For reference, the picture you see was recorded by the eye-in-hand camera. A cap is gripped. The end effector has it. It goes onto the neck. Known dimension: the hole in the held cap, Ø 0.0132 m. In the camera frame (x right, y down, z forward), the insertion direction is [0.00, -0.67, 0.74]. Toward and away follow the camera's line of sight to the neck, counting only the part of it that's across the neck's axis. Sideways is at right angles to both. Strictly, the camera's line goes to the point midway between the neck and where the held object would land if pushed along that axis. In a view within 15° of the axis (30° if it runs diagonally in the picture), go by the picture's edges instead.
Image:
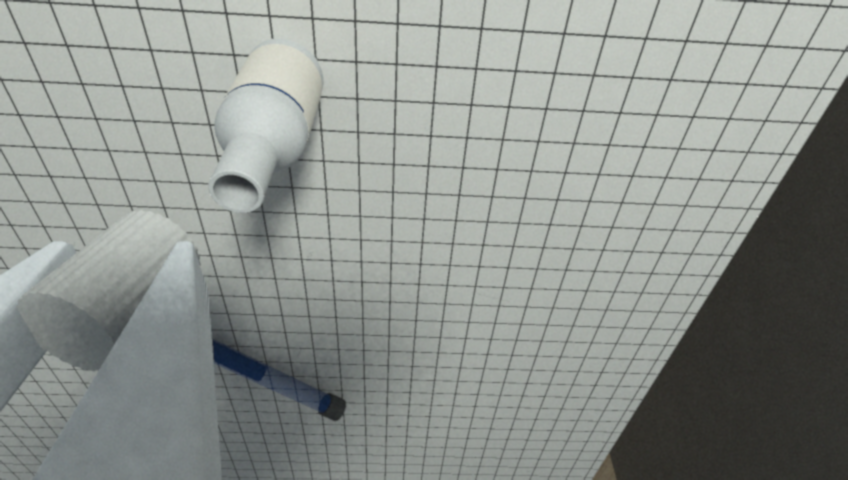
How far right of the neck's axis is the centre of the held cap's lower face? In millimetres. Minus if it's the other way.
-8.8
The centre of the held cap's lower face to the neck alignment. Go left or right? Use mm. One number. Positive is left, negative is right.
-8.8
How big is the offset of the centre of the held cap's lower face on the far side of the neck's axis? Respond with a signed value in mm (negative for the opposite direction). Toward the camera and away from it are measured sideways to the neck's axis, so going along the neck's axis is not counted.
11.6
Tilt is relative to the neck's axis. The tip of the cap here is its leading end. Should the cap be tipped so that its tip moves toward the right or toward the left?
Its tip should move toward the left.
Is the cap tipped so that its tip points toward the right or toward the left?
Its tip points toward the right.
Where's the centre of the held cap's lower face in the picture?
(159, 248)
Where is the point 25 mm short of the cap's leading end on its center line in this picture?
(67, 333)
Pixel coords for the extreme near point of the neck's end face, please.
(245, 174)
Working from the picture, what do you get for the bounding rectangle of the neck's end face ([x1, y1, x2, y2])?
[208, 170, 263, 213]
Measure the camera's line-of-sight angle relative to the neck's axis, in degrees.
41°
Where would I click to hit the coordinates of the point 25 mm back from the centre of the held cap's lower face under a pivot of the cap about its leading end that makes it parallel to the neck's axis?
(106, 348)
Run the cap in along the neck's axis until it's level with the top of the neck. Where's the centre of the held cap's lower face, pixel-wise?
(179, 210)
